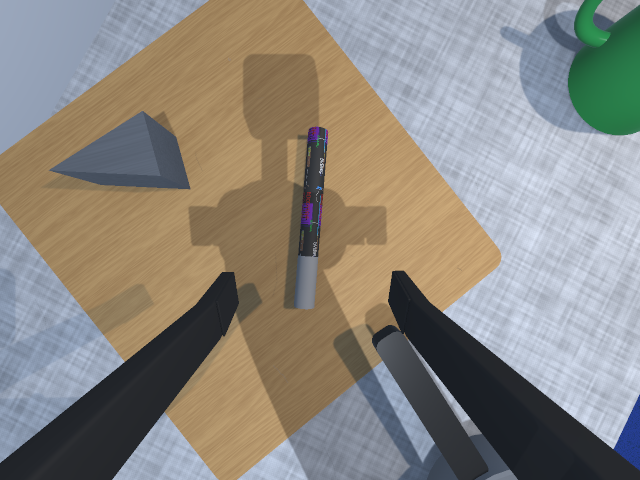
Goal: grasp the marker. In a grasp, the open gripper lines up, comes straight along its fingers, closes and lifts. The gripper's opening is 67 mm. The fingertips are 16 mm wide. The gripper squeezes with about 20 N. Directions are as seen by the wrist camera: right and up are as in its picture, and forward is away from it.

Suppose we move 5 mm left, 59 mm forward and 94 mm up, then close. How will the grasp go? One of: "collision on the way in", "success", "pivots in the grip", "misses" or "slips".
misses
